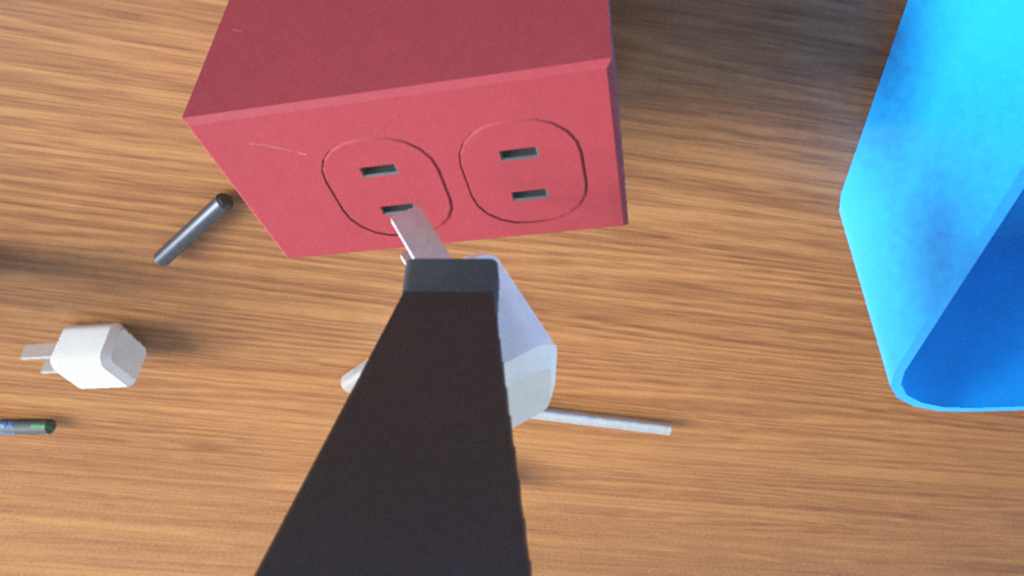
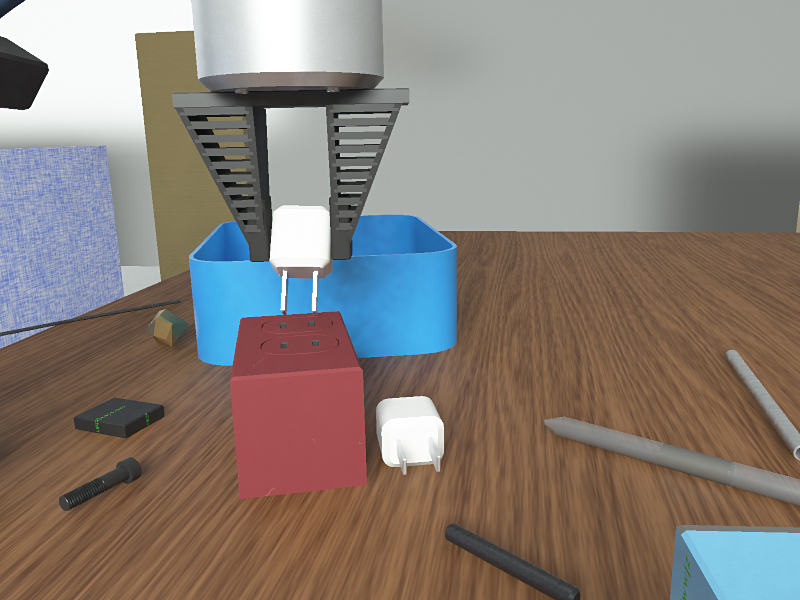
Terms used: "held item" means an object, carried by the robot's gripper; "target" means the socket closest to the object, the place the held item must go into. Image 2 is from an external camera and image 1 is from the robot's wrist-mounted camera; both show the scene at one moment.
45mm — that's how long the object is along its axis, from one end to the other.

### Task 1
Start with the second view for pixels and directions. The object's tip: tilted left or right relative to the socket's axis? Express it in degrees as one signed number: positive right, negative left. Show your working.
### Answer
Tip at (299, 313)
30 mm back along its center line: (302, 245)
If it were straight, that would be at (294, 241)
The difference has a component of 7.8 px right
At about 2.45 px/mm, that's 7.8 / 2.45 = 3.2 mm
Its rear end leans asin(3.2 / 30) = 6° that way, so its tip points left
Answer: -6
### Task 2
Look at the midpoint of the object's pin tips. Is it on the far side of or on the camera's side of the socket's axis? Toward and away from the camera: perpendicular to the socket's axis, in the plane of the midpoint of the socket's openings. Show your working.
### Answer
The second view: tip at (299, 313), socket at (300, 344)
The first view: tip at (409, 231), socket at (389, 190)
Let g be the gap along the axis, d the offset away from the second view's camera, and s the offset to the right in the second view
s ≈ 0.3 mm
In the second view it looks 12.7 mm out along the axis: 0.96 g + 0.3 d = 12.7
In the first view it looks 5.4 mm across the axis (right is positive): 0.92 d + 0.4 s = 5.4
Solving: g = 11.4 mm, d = 5.7 mm
Answer: Far side
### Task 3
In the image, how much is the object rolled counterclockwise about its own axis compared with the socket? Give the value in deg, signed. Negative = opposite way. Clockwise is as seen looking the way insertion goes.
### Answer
-9
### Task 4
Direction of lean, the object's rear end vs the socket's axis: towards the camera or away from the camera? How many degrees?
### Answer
30° away
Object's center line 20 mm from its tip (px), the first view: (452, 303)
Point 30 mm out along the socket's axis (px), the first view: (370, 307)
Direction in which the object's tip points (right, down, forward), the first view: [-0.48, -0.74, 0.47]
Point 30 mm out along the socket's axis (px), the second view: (295, 272)
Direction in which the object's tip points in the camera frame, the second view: [-0.01, 0.96, -0.29]
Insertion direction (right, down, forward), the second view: [0.02, 0.97, 0.24]
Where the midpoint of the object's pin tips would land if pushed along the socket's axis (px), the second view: (300, 340)
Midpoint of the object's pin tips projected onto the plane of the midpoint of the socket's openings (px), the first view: (414, 189)
